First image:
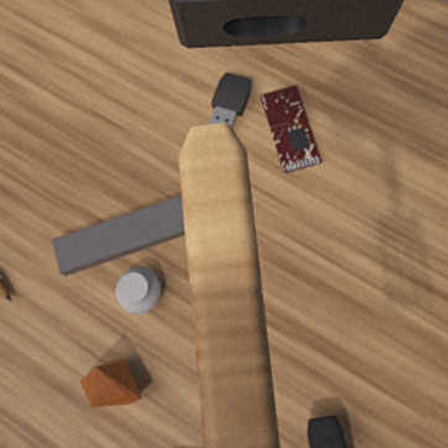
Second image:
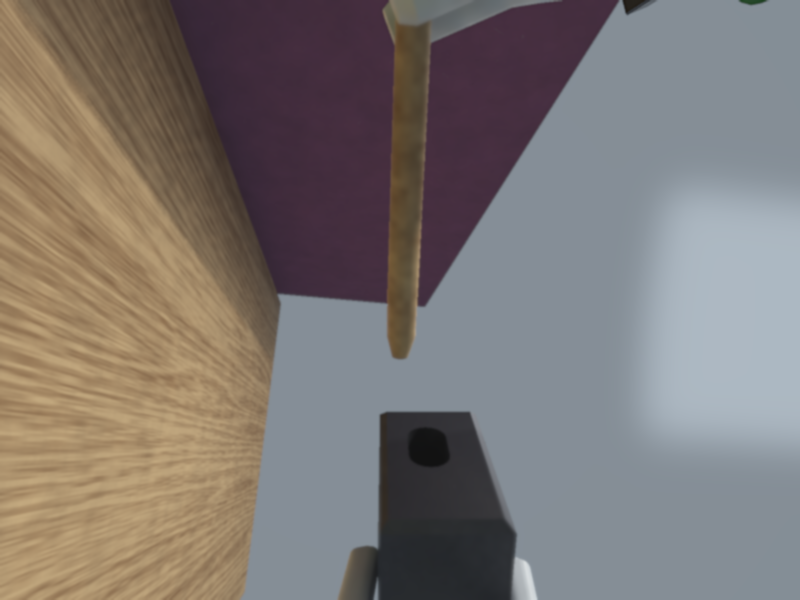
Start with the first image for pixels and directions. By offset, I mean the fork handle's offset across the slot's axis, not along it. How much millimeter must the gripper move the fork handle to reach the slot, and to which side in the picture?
8.1 mm to the right

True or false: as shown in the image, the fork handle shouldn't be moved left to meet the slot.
True

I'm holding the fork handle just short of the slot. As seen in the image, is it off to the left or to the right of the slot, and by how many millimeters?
To the left, 8.1 mm

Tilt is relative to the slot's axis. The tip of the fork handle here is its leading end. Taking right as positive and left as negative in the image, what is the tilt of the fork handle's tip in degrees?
-4°

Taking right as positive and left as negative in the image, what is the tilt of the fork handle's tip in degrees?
-4°

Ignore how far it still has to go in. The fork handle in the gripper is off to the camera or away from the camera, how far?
Away from the camera, 4.5 mm.
